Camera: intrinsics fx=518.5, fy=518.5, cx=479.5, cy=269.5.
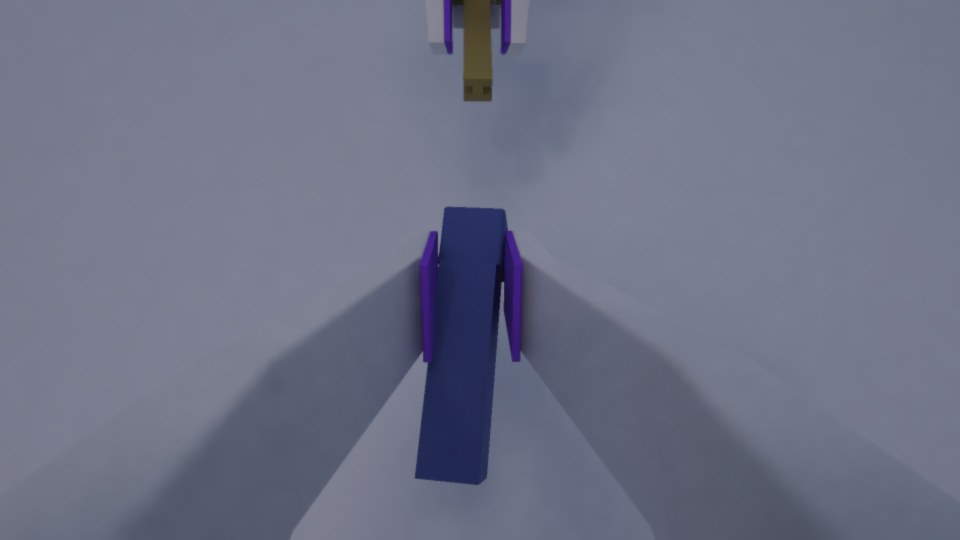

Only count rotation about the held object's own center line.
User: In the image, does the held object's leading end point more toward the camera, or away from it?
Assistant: away

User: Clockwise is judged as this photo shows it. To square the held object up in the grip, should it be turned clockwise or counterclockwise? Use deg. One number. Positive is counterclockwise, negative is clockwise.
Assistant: -7
